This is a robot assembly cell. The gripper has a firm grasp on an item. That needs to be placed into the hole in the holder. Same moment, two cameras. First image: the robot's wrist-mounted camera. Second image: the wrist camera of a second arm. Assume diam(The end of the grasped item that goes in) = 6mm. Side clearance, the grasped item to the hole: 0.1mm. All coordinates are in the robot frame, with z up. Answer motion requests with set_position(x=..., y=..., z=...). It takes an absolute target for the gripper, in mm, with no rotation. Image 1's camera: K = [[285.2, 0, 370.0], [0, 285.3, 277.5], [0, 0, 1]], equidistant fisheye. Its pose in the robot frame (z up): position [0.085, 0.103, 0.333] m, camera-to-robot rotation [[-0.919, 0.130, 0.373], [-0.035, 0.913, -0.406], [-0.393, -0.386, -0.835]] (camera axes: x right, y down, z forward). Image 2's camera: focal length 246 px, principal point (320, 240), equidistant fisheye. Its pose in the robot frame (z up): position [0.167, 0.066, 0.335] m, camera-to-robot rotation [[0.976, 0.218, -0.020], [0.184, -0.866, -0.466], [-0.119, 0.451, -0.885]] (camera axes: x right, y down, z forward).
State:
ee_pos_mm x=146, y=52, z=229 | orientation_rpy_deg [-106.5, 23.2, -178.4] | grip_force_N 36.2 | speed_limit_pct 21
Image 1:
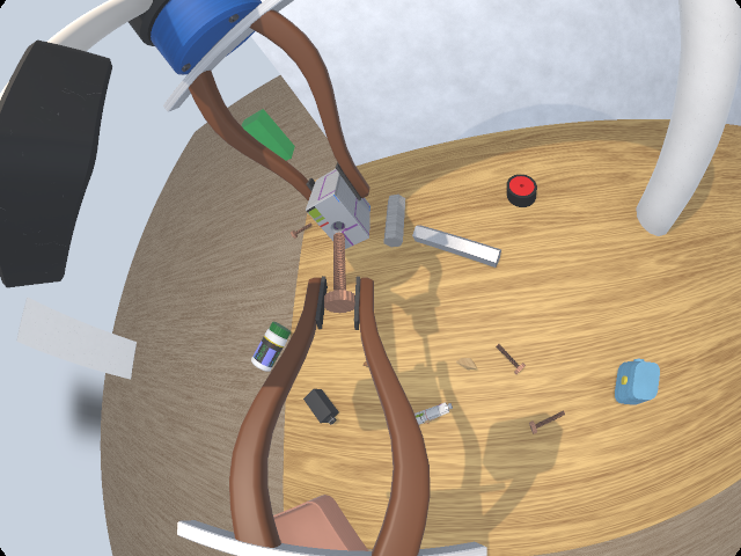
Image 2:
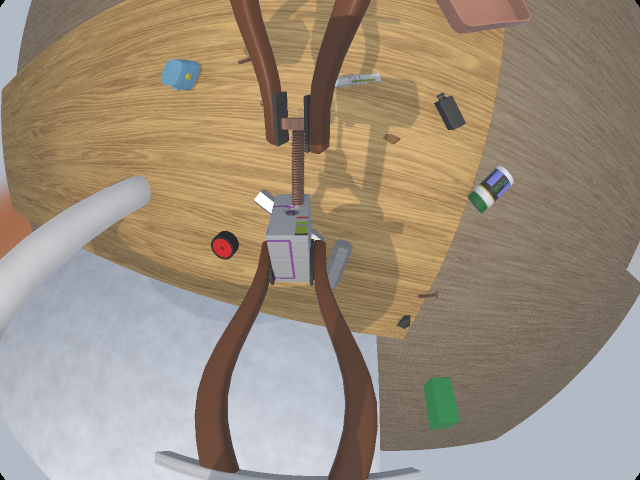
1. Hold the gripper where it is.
set_position(x=146, y=52, z=229)

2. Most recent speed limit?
21%
